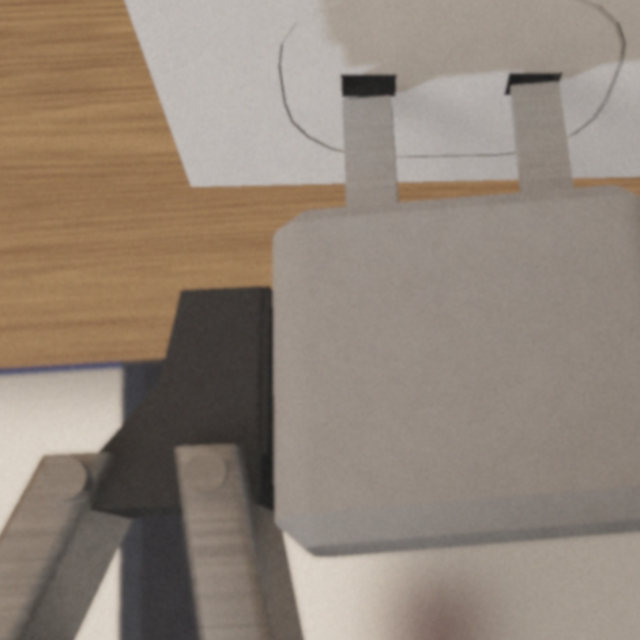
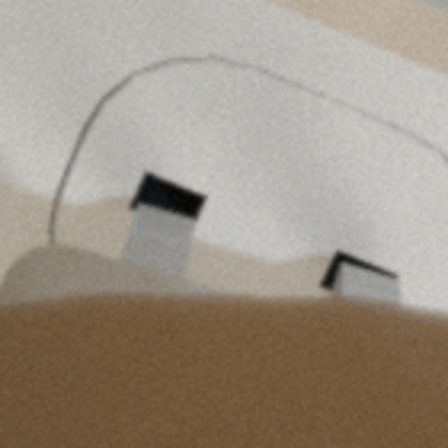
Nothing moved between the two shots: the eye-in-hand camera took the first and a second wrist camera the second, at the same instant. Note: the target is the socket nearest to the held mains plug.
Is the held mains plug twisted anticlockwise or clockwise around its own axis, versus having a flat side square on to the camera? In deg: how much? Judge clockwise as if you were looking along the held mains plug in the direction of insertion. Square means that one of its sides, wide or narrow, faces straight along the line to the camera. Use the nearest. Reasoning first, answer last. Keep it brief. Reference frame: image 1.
Across its leading end, its midline runs from [344, 105] to [557, 88]
Square to the camera, that would run from [344, 106] to [557, 86]
So it's rolled about 1° clockwise
=> 1° clockwise

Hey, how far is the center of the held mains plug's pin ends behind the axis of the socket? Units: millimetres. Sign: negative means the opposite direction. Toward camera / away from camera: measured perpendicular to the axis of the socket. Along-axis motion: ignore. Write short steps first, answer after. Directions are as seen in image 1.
Image 1: leading end at [450, 96], socket at [451, 85]
Image 2: leading end at [264, 255], socket at [263, 241]
Let g be the gap along the axis, d the offset away from image 1's camera, and s the offset to the right in image 1
s ≈ -0.2 mm
In image 1 it looks 1.5 mm out along the axis: 0.81 g + 0.58 d = 1.5
In image 2 it looks 1.3 mm out along the axis: 0.5 g - 0.85 d - 0.14 s = 1.3
Solving: g = 2.1 mm, d = -0.3 mm
=> -0.3

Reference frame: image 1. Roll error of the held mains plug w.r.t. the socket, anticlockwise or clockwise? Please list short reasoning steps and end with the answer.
Across its leading end, its midline runs from [344, 105] to [557, 88]
Matched to the socket, that would run from [343, 98] to [555, 95]
So it's rolled about 7° anticlockwise
=> Anticlockwise

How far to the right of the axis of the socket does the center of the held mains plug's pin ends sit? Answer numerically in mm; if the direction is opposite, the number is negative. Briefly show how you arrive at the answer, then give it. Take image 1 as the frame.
Leading end at [450, 96], socket at [451, 85]
Gap along the axis ≈ 2.1 mm
Pushed straight in, it lands at [449, 83]
Its miss has a component of 1.8 px to the left
Scale that way ≈ 7.52 px/mm
Offset = 1.8 / 7.52 = 0.2 mm
=> -0.2
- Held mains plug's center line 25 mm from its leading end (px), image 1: [466, 268]
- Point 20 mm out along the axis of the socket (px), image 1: [463, 218]
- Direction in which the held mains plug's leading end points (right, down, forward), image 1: [-0.08, -0.93, 0.35]
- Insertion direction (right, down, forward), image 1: [-0.08, -0.93, 0.35]
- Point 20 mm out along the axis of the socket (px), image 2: [251, 358]
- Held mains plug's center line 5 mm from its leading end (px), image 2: [261, 281]
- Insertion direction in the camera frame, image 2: [0.07, -0.25, 0.97]
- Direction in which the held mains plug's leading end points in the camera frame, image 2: [0.07, -0.25, 0.97]
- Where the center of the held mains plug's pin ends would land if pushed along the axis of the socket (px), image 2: [265, 245]

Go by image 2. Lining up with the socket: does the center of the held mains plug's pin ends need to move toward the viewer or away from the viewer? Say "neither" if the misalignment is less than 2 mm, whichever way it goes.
neither
